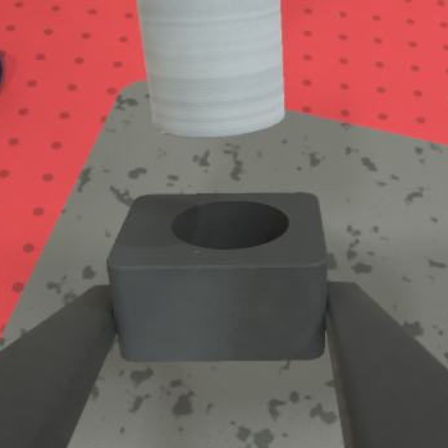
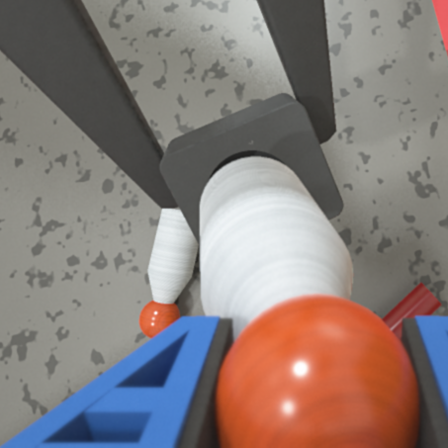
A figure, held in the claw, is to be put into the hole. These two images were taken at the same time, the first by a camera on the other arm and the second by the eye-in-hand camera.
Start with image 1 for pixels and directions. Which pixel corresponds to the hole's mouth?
[230, 223]
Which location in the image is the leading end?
[219, 120]
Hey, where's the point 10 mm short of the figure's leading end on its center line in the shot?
[214, 62]
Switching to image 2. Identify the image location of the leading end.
[254, 207]
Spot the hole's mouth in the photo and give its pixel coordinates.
[251, 193]
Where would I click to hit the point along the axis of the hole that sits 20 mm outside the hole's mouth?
[257, 221]
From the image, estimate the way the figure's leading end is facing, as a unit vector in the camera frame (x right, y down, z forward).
[-0.24, -0.23, 0.94]
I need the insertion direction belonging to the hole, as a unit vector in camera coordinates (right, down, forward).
[-0.20, -0.23, 0.95]
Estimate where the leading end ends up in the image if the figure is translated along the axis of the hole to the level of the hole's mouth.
[248, 178]
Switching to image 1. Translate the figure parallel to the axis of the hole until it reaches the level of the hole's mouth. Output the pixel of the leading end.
[225, 232]
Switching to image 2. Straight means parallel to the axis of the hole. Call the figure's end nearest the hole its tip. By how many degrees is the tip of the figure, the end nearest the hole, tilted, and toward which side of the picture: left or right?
2° to the left
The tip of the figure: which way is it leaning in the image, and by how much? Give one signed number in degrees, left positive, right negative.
2°
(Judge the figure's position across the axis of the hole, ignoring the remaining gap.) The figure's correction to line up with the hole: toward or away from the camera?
Away
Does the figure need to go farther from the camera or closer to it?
Farther from the camera, by 4.2 mm.
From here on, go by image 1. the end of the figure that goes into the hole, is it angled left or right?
right
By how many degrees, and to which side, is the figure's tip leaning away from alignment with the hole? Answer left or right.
2 degrees, right
